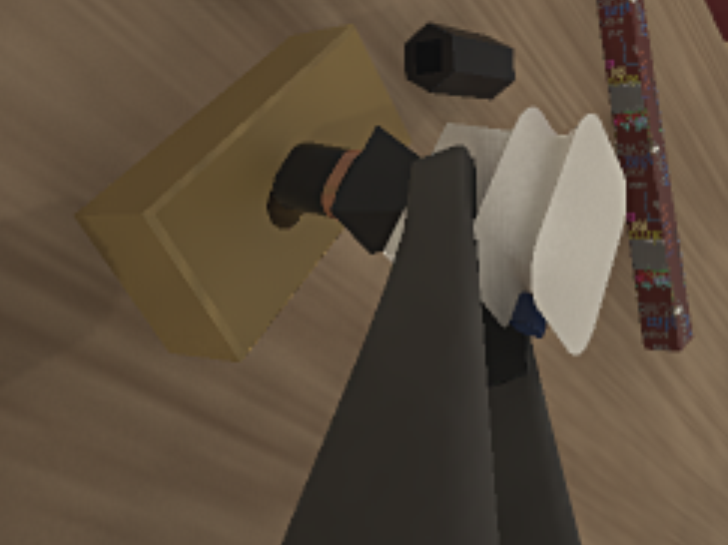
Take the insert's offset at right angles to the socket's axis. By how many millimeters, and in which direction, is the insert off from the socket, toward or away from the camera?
4 mm toward the camera

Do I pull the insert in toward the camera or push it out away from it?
Push it out away from the camera, 4 mm.

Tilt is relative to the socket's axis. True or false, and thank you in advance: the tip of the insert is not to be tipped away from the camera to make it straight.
False

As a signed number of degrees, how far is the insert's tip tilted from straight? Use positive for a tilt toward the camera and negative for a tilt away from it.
+2.9°

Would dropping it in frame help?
Yes

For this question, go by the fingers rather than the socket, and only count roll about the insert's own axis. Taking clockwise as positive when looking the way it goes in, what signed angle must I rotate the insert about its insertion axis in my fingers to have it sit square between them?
17.3°

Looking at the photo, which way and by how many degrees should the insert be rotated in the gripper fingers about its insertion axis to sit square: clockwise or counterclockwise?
clockwise, 17.3°

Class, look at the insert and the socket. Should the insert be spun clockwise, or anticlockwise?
clockwise

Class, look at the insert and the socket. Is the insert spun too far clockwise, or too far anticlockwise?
anticlockwise

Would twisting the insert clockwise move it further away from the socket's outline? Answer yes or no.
No

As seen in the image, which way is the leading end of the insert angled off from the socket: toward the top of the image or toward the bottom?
top

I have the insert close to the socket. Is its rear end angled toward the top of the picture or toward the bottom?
Bottom

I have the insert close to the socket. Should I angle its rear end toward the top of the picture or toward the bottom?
Top
